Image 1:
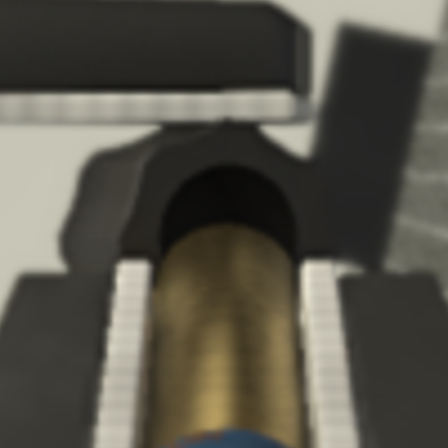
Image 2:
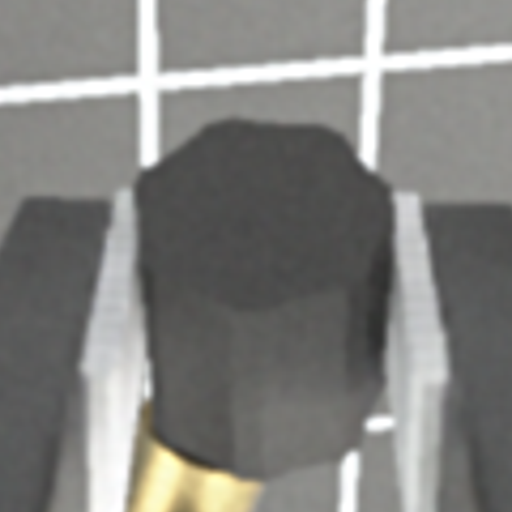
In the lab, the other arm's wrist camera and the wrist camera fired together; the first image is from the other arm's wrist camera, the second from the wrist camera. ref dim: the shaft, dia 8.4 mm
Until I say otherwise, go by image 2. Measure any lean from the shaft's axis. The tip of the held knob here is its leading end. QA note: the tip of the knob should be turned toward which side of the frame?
Left
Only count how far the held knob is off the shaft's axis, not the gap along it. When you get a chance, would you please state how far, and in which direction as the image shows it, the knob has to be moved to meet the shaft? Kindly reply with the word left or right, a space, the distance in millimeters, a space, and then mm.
left 2.1 mm
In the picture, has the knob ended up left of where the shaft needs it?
No
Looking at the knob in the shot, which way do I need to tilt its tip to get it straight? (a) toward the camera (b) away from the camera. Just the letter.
a
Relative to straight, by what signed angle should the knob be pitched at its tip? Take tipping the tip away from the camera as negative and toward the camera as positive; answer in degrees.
+21°
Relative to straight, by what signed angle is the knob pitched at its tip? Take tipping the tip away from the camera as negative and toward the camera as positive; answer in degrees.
-21°
